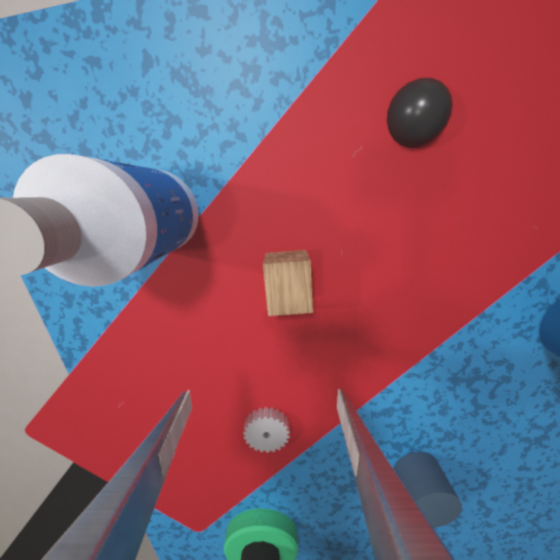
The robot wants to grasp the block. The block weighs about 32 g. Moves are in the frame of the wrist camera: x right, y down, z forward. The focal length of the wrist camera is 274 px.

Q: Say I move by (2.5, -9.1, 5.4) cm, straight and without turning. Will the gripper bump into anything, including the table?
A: No
